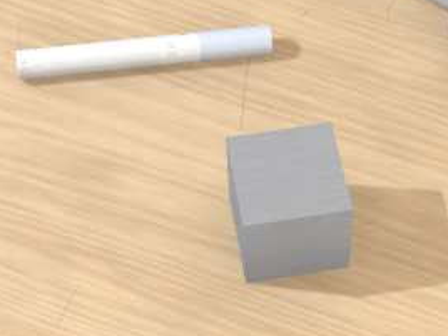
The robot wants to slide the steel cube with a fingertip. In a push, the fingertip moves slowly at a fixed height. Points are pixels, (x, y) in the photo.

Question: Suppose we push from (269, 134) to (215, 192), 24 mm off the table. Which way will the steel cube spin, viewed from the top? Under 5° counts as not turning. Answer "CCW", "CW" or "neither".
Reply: CCW
